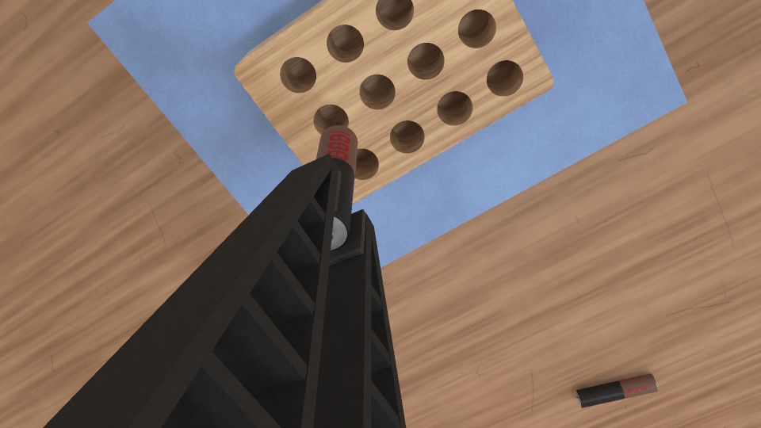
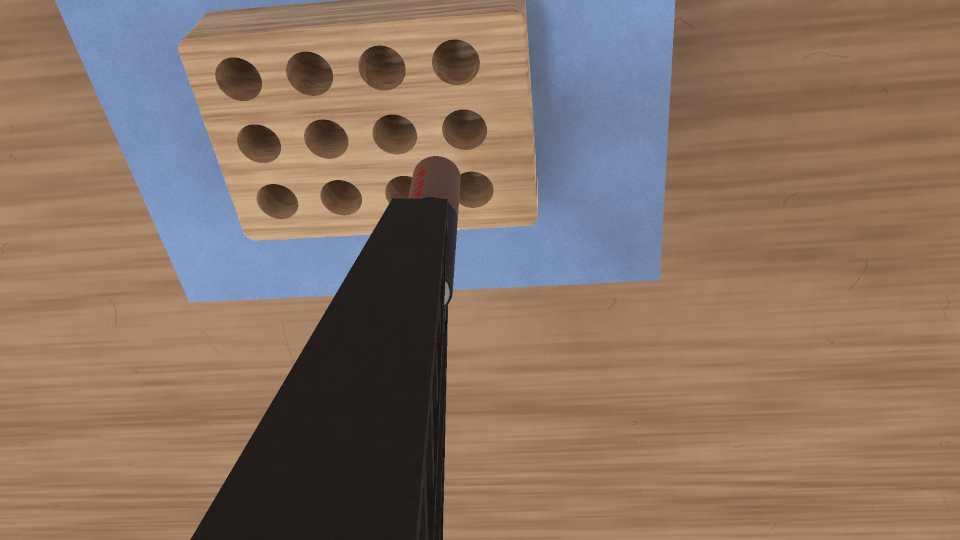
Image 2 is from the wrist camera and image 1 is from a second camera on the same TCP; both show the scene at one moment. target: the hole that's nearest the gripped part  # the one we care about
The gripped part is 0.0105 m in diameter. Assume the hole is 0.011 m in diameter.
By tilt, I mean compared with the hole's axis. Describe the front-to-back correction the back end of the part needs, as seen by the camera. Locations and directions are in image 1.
Leaning toward the camera
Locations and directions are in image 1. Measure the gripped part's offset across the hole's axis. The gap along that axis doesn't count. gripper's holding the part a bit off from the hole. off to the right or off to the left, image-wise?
to the right
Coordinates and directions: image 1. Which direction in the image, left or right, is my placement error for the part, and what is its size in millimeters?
Right, 3.7 mm
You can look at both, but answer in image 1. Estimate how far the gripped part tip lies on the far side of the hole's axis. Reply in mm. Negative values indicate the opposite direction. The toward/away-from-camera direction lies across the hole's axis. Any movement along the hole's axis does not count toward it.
-2.8
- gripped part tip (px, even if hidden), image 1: (339,141)
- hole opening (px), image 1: (331,121)
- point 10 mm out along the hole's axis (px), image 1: (328,132)
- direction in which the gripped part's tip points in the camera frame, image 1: [0.01, -0.55, 0.84]
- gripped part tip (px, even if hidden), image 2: (436,177)
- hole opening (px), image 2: (464,130)
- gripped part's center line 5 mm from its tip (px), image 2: (435,187)
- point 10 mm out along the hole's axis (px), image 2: (461,150)
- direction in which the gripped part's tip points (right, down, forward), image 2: [0.01, -0.55, 0.84]
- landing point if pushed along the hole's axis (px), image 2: (445,128)
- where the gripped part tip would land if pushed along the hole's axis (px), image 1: (344,115)
